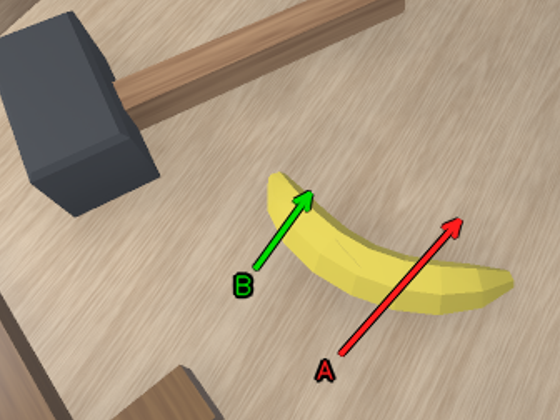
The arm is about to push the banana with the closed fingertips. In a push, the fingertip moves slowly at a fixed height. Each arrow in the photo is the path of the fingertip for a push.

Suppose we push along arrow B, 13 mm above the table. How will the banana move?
It slides, and turns clockwise by about 25° (seen from above).
